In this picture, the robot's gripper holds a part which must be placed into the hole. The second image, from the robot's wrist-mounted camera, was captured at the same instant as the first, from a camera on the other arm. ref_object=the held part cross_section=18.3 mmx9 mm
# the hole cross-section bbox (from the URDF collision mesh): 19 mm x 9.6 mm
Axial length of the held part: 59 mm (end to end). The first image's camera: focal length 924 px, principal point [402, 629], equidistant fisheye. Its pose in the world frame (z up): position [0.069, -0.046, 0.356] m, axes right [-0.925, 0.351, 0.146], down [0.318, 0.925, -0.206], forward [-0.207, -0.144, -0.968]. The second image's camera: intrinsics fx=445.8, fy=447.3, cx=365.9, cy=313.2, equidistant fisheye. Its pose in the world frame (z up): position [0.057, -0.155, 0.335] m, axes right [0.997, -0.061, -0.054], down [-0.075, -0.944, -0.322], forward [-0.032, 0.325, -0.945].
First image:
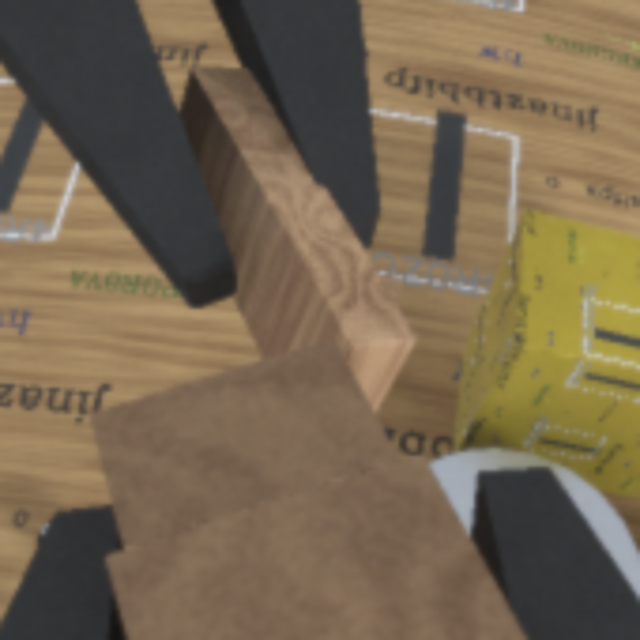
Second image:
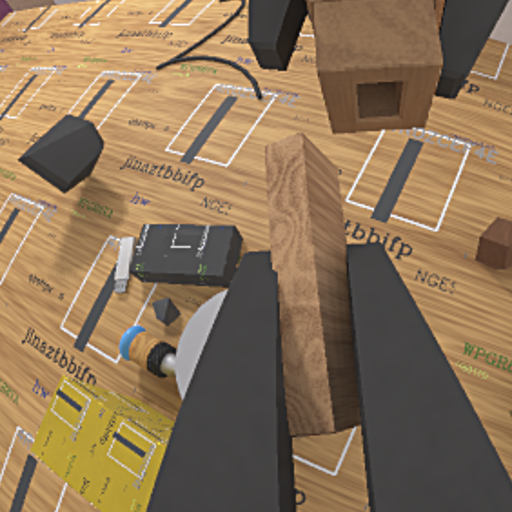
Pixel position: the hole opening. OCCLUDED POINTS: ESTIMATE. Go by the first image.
[235, 484]
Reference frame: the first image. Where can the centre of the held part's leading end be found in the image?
[360, 394]
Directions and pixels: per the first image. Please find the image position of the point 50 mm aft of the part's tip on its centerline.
[223, 147]
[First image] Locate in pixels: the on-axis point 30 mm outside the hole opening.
[172, 320]
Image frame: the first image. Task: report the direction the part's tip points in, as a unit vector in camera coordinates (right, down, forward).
[0.43, 0.86, -0.28]
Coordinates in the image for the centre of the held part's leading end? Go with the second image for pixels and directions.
[303, 155]
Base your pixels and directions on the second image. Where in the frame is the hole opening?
[379, 103]
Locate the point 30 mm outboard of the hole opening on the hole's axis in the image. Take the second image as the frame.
[391, 234]
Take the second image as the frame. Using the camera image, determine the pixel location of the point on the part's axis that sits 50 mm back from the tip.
[327, 383]
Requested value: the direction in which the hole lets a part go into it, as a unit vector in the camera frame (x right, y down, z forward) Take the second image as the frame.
[-0.08, -1.00, -0.02]
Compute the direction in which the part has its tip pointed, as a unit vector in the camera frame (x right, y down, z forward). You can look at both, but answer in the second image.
[-0.13, -0.98, 0.17]
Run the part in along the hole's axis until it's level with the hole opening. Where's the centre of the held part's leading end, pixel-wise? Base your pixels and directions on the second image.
[301, 115]
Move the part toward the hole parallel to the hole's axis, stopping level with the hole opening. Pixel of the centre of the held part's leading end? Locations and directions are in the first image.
[391, 452]
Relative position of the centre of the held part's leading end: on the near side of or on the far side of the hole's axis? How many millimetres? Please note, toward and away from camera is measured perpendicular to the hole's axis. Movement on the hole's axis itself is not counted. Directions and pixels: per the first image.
far side, 6.4 mm
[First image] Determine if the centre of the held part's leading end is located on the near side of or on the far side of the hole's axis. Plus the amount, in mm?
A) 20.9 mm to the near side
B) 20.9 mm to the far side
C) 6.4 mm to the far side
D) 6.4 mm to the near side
C
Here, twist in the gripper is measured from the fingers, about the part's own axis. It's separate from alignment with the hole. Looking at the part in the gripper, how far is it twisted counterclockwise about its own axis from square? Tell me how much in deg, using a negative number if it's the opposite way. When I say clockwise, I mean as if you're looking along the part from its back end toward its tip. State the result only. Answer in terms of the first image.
23
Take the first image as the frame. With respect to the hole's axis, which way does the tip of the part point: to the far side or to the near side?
far side
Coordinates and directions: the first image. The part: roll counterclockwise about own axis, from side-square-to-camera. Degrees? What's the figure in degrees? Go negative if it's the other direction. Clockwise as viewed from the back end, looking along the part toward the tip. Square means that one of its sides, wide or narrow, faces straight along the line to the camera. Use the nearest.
36
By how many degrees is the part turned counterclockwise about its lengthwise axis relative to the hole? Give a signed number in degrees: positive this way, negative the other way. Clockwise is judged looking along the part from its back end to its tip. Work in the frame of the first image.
18
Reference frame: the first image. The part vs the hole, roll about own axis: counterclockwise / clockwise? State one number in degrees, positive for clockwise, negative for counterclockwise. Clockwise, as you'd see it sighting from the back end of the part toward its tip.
-18
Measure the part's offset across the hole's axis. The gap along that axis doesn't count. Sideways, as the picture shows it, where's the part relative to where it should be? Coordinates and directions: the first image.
Too far right
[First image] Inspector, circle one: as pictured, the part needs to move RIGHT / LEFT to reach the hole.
Left
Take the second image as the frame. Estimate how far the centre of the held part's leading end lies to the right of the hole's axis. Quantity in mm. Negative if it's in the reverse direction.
-17.9
